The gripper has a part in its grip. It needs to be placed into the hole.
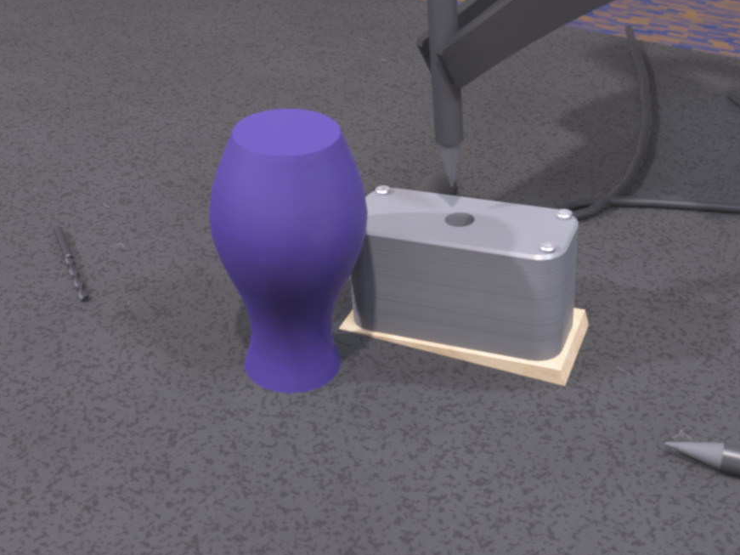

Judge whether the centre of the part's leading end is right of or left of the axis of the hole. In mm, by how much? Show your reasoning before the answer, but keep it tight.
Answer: Leading end at (451, 186), hole at (459, 219)
Gap along the axis ≈ 10.5 mm
Pushed straight in, it lands at (452, 213)
Its miss has a component of 7.1 px left
Scale that way ≈ 2.97 px/mm
Offset = 7.1 / 2.97 = 2.4 mm
Final answer: left, 2.4 mm
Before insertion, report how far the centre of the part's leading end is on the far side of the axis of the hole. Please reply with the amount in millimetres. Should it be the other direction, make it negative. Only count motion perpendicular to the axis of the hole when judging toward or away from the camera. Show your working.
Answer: Leading end at (451, 186), hole at (459, 219)
Gap along the axis ≈ 10.5 mm
Pushed straight in, it lands at (452, 213)
Its miss has a component of 6.1 px away from the camera
Scale that way ≈ 1.42 px/mm
Offset = 6.1 / 1.42 = 4.3 mm
Final answer: 4.3
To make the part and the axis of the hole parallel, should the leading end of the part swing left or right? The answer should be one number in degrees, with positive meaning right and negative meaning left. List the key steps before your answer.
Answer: Leading end at (451, 186)
50 mm back along its center line: (443, 39)
If it were straight, that would be at (449, 43)
The difference has a component of 5.6 px left
At about 3.2 px/mm, that's 5.6 / 3.2 = 1.7 mm
Its tail end leans asin(1.7 / 50) = 2° that way, so its leading end points right
Final answer: -2
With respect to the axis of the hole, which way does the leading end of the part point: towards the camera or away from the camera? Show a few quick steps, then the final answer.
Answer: Leading end at (451, 186)
50 mm back along its center line: (443, 39)
If it were straight, that would be at (449, 43)
The difference has a component of 4.5 px away from the camera
At about 1.09 px/mm, that's 4.5 / 1.09 = 4.1 mm
Its tail end leans asin(4.1 / 50) = 5° that way, so its leading end points towards the camera
Final answer: towards
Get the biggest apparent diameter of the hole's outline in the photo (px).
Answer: 30 px
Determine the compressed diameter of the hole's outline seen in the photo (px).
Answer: 14 px
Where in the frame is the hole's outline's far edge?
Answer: (459, 212)
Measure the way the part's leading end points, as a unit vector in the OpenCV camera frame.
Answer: [0.10, 0.90, 0.42]
